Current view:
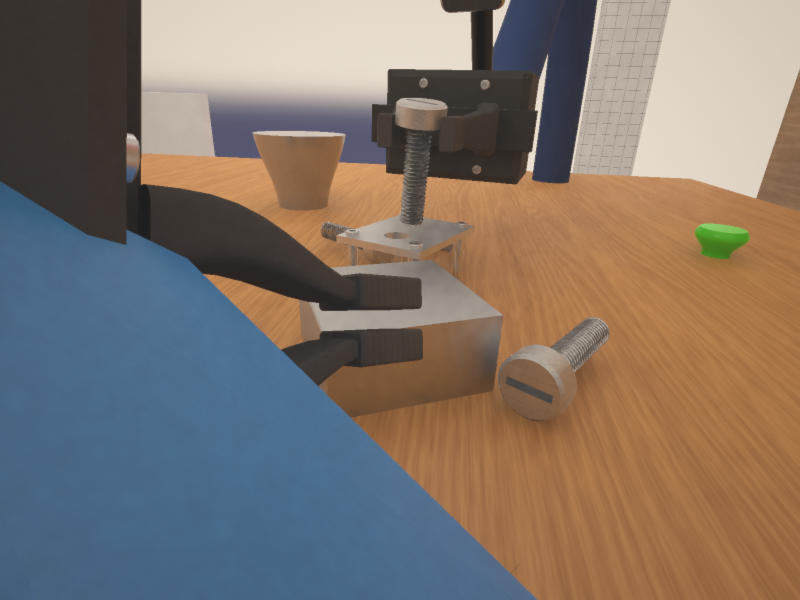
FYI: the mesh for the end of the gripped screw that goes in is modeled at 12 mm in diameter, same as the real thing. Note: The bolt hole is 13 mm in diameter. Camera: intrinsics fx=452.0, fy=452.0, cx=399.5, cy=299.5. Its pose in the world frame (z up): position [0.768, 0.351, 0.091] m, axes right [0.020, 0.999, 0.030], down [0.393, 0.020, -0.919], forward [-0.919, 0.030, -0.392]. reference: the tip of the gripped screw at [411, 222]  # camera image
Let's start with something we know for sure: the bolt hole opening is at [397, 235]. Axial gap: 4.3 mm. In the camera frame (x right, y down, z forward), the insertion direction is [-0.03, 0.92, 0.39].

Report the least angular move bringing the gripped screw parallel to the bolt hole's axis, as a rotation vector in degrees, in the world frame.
[2, -10, 0]
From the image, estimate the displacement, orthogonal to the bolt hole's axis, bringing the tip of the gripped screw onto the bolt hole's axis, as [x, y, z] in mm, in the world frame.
[10.7, -7.2, 0.0]
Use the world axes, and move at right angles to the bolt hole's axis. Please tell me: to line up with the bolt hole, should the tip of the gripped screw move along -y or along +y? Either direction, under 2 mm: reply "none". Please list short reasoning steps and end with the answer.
Move right ≈ -6.8 mm, along [0.04, 1.00, 0.00]
Move farther from the camera ≈ -10.9 mm, along [-1.00, 0.04, 0.00]
y: -6.8 × 1.0 + -10.9 × 0.04 = -7.2 mm
=> -y
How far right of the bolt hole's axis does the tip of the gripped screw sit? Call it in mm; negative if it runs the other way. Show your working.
Bottom at [411, 222], bolt hole at [397, 235]
Gap along the axis ≈ 4.3 mm
Pushed straight in, it lands at [410, 230]
Its miss has a component of 13.6 px right
Scale that way ≈ 2.0 px/mm
Offset = 13.6 / 2.0 = 6.8 mm
=> 6.8
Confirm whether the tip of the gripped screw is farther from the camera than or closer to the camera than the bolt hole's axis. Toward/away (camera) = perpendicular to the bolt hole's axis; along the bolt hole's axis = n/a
Farther
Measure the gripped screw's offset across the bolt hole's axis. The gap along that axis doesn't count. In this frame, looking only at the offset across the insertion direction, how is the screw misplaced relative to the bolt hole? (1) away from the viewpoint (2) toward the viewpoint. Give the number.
1
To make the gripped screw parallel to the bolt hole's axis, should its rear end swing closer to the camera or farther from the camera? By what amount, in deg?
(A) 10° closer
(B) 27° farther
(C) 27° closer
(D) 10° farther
D
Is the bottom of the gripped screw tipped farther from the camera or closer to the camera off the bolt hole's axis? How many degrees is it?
10° farther
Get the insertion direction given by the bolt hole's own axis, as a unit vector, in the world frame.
[0.00, 0.00, -1.00]
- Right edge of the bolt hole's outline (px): [410, 236]
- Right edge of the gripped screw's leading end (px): [422, 223]
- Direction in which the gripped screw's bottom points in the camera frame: [-0.07, 0.84, 0.54]
